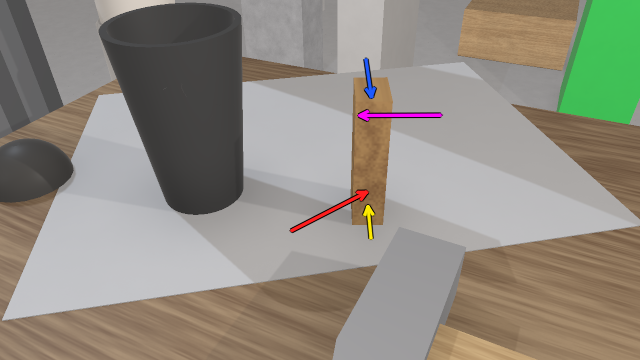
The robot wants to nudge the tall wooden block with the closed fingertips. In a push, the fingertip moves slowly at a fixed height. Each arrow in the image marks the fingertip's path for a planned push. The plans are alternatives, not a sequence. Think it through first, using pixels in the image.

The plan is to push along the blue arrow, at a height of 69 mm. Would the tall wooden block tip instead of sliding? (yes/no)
Center of mass: [368, 154]
Path: [366, 59] to [371, 96]
The push is 69 mm up, and the edge of the base is 13 mm past the center of mass.
Tipping takes table friction over about 0.2, and most tables have more.
Answer: yes

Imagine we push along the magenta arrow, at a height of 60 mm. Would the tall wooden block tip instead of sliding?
Center of mass: [368, 154]
Path: [440, 115] to [359, 115]
The push is 60 mm up, and the edge of the base is 8 mm past the center of mass.
Tipping takes table friction over about 0.1, and most tables have more.
Answer: Yes
